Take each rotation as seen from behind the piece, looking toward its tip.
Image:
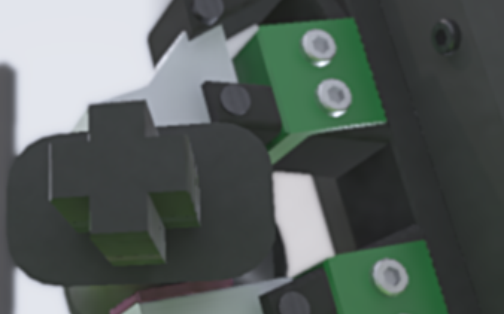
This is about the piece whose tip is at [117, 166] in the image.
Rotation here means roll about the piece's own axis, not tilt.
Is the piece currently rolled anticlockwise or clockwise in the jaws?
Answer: anticlockwise
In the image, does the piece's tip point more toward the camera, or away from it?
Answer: toward
